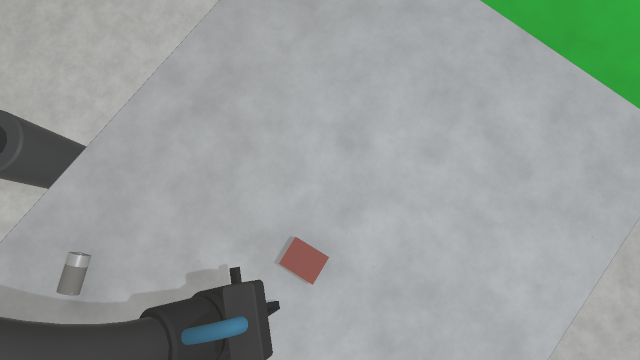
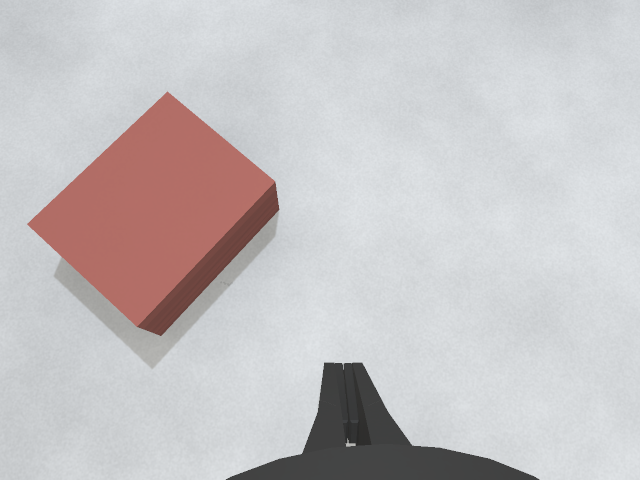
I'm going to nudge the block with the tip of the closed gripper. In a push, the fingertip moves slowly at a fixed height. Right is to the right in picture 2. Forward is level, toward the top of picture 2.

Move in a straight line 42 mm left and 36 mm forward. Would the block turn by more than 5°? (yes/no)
no
